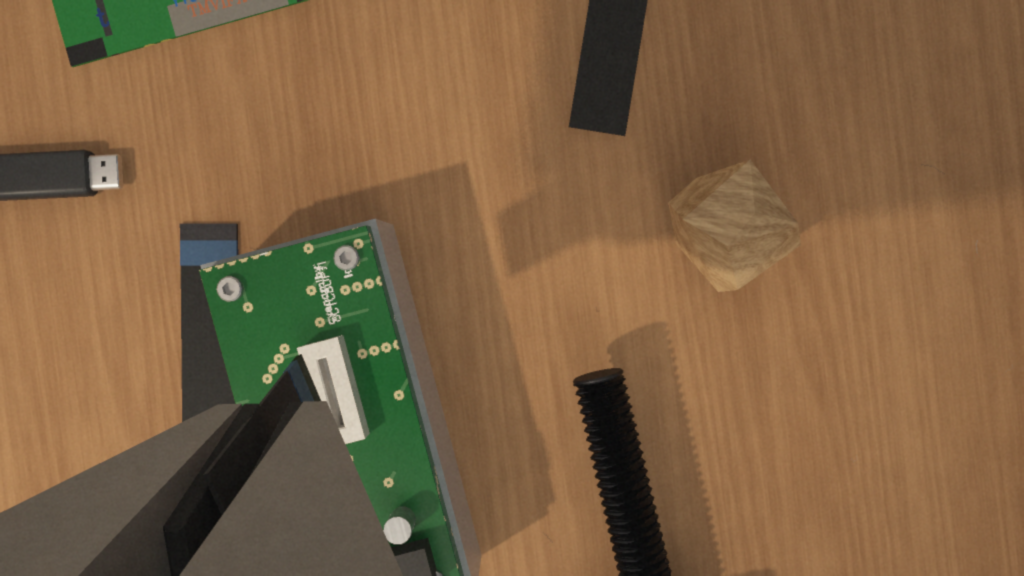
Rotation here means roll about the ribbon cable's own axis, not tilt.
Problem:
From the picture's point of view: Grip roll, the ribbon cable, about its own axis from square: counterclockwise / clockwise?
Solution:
Counterclockwise

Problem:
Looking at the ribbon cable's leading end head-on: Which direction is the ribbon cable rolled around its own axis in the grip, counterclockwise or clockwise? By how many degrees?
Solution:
Clockwise, 18°

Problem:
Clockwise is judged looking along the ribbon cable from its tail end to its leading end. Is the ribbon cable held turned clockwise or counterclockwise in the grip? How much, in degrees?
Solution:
Counterclockwise, 18°

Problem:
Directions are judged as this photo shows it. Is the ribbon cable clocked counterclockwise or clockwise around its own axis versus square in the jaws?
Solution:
Counterclockwise
